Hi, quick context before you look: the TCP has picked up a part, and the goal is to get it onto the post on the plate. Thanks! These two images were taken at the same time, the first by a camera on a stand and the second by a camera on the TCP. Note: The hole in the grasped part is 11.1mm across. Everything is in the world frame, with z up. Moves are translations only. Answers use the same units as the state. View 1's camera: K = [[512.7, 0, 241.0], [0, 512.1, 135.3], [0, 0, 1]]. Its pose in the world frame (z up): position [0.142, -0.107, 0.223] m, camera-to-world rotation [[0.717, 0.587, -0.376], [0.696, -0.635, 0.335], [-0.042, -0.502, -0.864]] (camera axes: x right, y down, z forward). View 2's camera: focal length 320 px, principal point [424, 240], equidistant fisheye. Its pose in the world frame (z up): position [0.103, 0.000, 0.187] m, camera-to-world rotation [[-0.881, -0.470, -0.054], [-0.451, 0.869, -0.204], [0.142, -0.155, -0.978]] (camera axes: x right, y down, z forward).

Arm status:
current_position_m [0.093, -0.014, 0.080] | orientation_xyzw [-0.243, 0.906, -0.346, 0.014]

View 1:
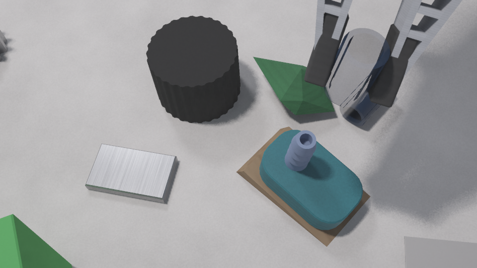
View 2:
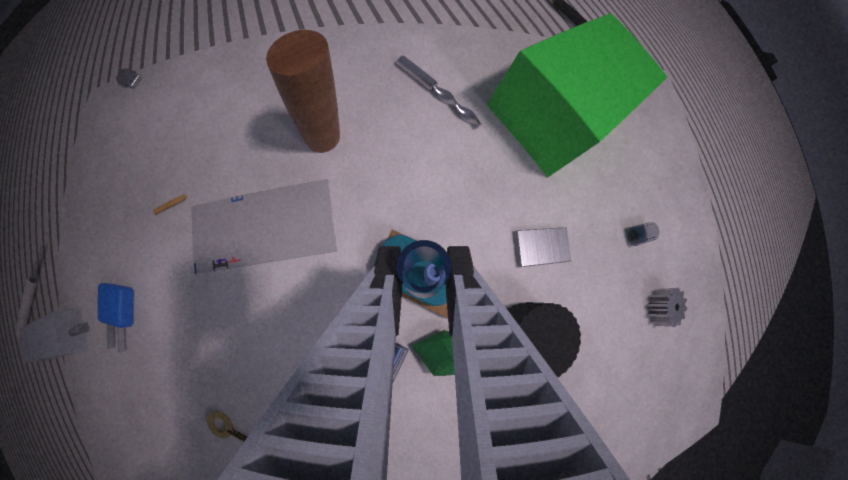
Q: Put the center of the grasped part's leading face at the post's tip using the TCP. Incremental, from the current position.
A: [-0.008, -0.008, -0.034]

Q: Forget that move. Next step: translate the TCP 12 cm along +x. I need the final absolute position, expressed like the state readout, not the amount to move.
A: [0.213, -0.014, 0.080]
